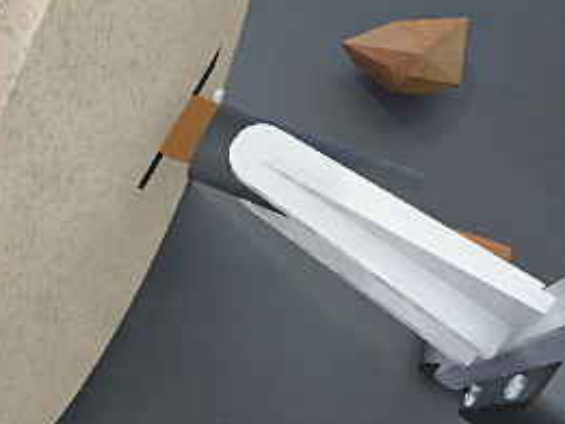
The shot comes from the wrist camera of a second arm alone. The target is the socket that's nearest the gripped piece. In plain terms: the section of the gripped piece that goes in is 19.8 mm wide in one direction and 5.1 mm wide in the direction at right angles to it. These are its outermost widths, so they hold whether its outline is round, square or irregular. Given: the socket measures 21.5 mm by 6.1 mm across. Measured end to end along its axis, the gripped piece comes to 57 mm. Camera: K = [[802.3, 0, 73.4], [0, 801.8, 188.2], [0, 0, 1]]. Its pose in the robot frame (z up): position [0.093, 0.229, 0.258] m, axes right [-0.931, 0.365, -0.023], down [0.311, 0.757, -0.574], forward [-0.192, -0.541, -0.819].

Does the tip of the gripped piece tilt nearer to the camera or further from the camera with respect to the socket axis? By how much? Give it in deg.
further, 2.3 degrees
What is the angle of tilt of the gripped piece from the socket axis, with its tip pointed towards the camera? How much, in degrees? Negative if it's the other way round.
-2.3
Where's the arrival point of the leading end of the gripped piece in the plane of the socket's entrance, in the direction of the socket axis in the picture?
(168, 126)
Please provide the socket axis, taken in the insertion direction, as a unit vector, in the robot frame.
[0.65, -0.76, 0.00]
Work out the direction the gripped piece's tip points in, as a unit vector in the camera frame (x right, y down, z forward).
[-0.87, -0.37, 0.32]
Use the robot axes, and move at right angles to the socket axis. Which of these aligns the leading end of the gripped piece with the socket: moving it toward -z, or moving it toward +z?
-z
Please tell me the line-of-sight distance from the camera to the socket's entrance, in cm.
20.0 cm
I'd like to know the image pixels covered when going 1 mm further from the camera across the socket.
0.8
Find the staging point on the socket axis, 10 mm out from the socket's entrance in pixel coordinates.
(192, 177)
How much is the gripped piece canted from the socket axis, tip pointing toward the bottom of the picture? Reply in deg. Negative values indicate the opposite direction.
0.3
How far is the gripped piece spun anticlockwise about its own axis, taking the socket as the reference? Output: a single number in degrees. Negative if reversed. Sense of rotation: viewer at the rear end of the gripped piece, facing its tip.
1.4
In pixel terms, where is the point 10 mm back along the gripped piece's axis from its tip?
(213, 142)
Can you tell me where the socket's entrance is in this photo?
(155, 162)
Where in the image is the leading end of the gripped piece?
(175, 128)
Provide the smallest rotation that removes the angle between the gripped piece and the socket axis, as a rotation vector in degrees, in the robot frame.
[-2, -1, 1]
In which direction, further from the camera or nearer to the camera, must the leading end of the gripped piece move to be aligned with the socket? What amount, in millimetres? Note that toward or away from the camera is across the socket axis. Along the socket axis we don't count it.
Can't tell exactly from this view: probably between 7.0 mm nearer and 4.0 mm further. I'd look again from closer, or from another side.
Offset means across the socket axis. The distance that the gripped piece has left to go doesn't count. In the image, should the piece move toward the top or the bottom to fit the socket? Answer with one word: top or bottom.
bottom
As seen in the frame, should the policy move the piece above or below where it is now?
Below
